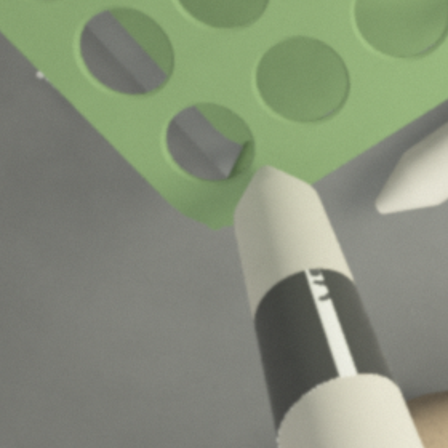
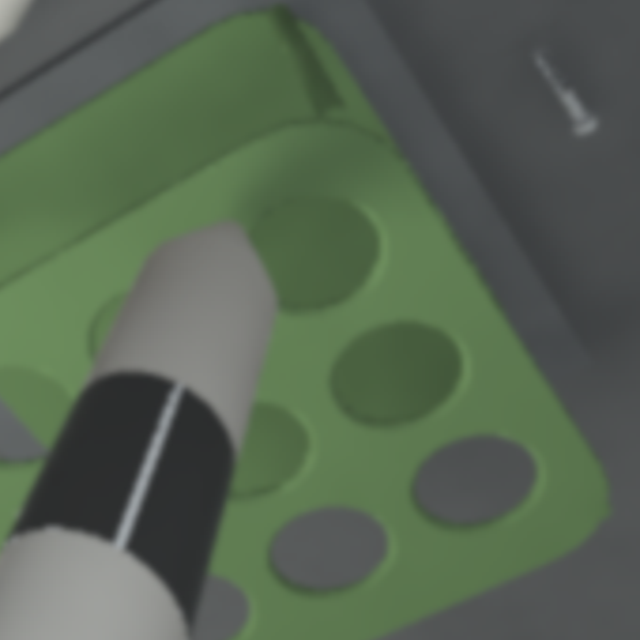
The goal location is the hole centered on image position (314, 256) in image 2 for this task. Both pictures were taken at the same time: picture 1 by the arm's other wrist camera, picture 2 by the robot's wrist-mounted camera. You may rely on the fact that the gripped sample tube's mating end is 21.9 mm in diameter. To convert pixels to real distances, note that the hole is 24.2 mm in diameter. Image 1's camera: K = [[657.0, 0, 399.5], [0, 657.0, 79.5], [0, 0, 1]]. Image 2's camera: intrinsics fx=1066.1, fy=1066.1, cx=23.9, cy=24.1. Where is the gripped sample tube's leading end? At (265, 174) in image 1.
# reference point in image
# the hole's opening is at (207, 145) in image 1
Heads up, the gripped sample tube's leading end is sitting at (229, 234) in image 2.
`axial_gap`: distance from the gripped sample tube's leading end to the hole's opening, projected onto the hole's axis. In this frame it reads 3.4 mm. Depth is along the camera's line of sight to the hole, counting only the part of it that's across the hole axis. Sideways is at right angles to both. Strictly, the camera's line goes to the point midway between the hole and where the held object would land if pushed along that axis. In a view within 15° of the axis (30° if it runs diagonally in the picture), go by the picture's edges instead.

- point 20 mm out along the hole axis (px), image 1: (185, 183)
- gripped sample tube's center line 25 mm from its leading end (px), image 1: (282, 227)
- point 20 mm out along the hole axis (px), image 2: (343, 330)
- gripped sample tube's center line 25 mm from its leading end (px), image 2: (198, 315)
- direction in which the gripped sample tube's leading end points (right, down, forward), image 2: [0.36, -0.33, 0.88]
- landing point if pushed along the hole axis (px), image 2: (226, 222)
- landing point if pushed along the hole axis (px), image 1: (268, 167)
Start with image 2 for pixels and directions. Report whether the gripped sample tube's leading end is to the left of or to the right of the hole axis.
left
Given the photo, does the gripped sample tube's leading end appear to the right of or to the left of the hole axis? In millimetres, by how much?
12.5 mm left
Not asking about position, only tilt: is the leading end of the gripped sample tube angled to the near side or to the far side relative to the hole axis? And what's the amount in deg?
10° to the far side
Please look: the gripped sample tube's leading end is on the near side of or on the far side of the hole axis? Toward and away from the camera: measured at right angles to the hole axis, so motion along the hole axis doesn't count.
near side
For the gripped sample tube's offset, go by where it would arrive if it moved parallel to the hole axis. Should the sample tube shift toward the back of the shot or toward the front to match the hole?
Toward the back
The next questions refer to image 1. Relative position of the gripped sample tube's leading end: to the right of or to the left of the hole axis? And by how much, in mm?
17.5 mm right
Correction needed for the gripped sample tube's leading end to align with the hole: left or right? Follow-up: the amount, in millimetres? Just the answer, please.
17.5 mm left
